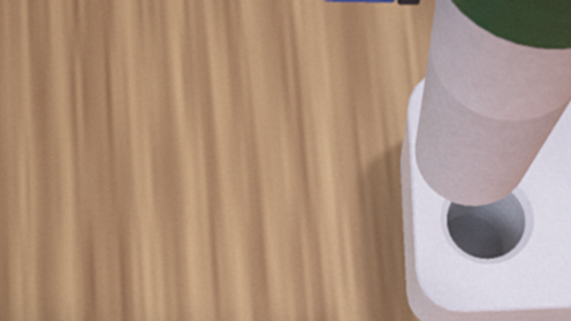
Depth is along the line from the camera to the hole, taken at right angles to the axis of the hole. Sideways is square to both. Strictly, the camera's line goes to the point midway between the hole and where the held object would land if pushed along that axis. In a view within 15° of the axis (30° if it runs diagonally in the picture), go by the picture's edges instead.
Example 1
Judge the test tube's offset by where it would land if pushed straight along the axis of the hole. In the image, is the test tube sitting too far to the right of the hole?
No
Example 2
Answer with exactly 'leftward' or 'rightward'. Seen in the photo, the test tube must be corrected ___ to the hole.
rightward
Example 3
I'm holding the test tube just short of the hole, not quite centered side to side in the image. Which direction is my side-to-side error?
Leftward.
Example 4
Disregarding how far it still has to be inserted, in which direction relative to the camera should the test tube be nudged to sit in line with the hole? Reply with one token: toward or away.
away
